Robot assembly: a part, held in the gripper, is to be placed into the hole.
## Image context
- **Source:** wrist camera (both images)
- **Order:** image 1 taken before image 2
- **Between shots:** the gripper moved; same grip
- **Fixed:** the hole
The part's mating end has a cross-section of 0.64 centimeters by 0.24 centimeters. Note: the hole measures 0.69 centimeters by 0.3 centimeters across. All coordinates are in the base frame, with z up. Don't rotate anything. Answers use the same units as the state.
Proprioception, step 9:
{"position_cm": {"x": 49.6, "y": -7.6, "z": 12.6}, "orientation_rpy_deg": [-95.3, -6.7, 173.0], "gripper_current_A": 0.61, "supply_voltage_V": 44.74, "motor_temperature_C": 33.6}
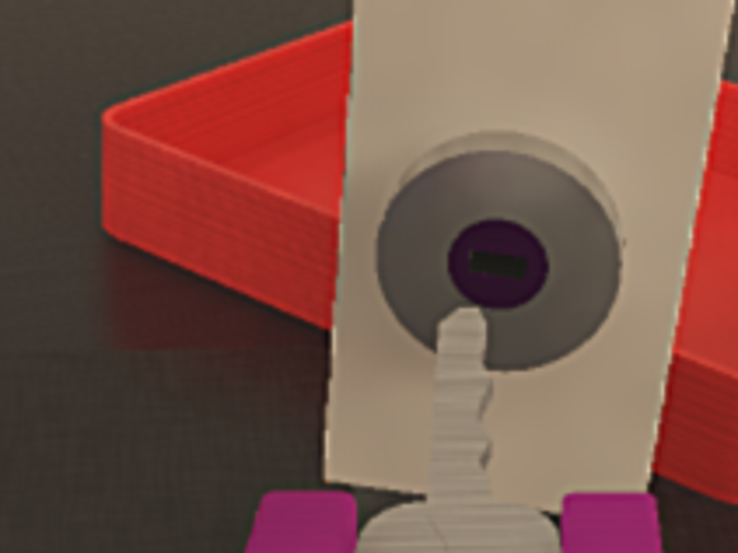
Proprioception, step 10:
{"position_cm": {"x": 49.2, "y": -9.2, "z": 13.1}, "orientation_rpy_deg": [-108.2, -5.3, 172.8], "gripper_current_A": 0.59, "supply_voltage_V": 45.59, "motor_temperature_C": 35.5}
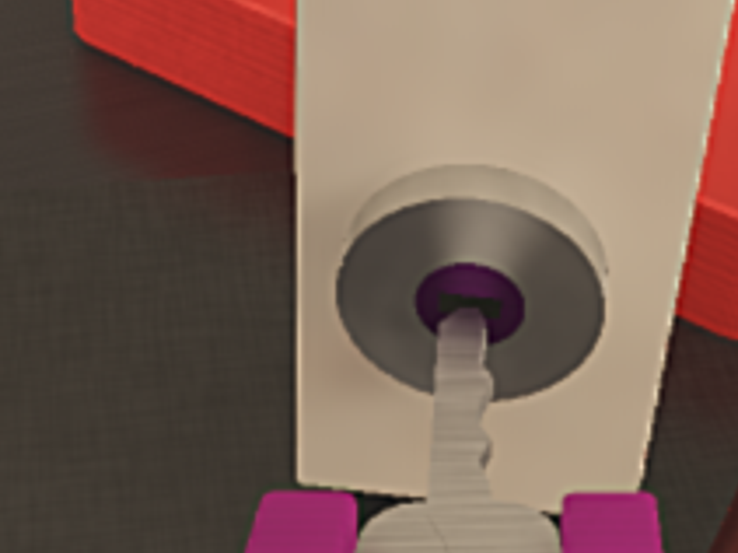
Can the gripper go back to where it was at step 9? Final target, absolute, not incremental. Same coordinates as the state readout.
{"x": 49.6, "y": -7.6, "z": 12.6}

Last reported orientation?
[-108.2, -5.3, 172.8]
